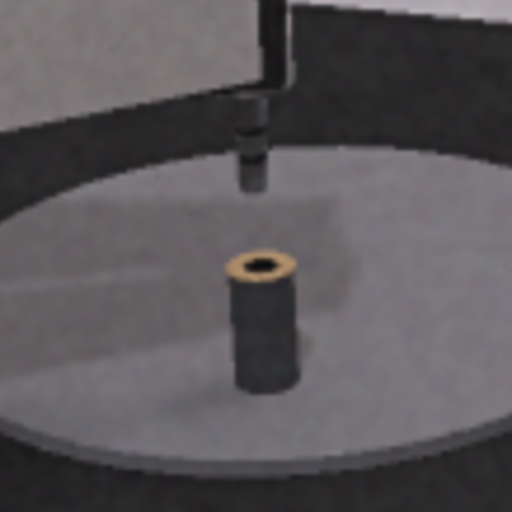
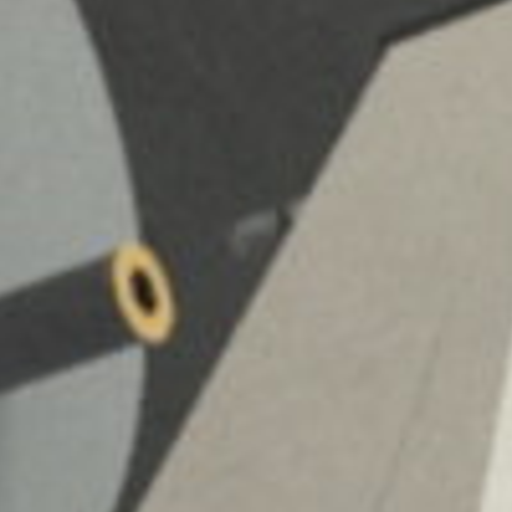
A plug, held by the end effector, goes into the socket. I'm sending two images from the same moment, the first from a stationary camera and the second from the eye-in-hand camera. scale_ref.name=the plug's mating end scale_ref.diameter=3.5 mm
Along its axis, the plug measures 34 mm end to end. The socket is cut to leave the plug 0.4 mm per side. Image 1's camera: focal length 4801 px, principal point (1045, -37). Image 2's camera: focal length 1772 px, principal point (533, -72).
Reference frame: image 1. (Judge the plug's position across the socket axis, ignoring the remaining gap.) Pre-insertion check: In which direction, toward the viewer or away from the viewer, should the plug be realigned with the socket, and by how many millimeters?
Toward the viewer, 0.9 mm

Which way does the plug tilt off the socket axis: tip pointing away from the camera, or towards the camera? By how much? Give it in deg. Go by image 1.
0°

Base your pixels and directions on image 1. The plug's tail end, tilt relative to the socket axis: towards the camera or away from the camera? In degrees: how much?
0°

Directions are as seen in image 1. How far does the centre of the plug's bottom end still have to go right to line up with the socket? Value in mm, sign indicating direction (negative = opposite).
0.3
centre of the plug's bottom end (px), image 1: (253, 191)
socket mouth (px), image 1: (260, 266)
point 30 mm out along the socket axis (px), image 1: (247, 31)
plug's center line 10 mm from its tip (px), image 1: (249, 112)
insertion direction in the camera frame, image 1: [-0.01, 0.93, 0.37]
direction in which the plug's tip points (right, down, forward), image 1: [-0.01, 0.93, 0.37]
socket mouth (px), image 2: (143, 291)
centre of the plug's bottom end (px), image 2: (240, 246)
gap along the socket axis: 9.3 mm
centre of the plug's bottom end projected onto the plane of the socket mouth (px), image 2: (136, 284)
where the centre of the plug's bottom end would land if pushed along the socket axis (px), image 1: (258, 263)

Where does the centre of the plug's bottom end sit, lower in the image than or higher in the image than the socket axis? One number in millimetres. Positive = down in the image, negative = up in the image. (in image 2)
-0.7

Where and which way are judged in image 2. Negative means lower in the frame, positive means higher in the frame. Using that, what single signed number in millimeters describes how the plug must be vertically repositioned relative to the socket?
-0.7 mm
